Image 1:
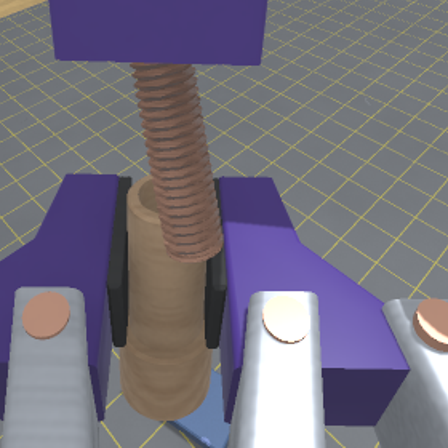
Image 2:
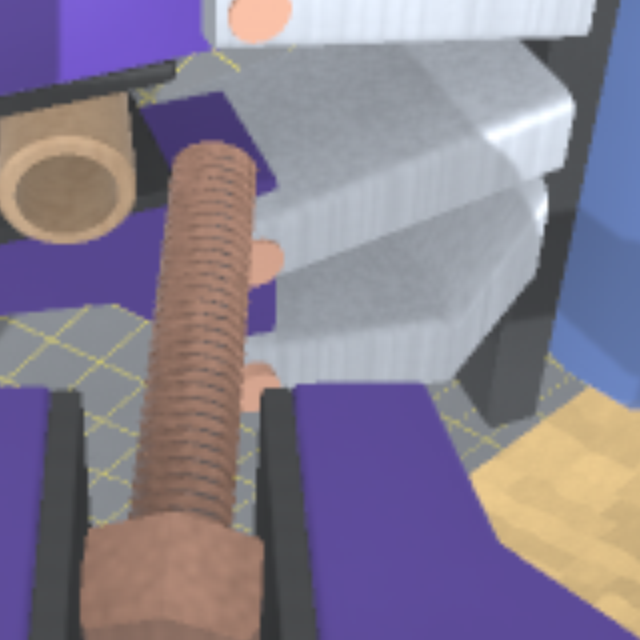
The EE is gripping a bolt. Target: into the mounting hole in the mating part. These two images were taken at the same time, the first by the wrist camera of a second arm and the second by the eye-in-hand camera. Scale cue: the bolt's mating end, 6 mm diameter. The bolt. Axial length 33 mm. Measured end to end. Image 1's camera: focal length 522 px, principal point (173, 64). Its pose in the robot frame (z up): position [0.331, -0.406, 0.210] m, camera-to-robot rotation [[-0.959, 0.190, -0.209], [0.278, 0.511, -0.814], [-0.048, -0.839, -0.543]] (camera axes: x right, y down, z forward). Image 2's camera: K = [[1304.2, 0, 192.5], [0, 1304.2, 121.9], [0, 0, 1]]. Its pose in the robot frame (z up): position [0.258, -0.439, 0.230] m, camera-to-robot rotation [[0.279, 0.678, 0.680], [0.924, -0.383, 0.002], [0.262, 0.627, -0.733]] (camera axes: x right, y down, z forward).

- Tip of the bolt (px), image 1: (194, 246)
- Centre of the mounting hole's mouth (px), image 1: (168, 194)
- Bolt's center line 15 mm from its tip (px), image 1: (169, 103)
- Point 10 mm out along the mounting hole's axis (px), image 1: (170, 120)
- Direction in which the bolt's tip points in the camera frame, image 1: [0.17, 0.96, 0.22]
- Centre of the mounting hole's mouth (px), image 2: (67, 195)
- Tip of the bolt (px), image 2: (214, 167)
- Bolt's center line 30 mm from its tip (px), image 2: (173, 597)
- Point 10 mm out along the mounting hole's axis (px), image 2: (71, 295)
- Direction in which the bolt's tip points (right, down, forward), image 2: [0.08, -0.74, 0.67]
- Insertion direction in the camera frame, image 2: [-0.10, -0.60, 0.80]
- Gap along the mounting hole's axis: 1.6 mm
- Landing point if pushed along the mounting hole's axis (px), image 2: (212, 153)
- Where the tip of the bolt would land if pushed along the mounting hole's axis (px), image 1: (194, 259)
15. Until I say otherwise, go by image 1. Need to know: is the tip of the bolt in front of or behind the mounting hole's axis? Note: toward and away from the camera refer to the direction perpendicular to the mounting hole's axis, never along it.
In front
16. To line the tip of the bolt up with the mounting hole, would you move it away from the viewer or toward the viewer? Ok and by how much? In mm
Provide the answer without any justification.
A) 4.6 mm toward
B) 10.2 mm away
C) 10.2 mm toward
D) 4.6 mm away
B
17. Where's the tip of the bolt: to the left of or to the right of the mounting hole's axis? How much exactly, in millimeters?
Right, 3.0 mm
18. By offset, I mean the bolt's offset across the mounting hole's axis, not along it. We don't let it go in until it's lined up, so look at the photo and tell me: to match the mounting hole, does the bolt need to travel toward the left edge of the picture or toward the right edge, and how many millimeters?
Toward the left edge, 3.0 mm
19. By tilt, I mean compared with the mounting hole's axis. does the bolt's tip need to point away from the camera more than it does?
yes
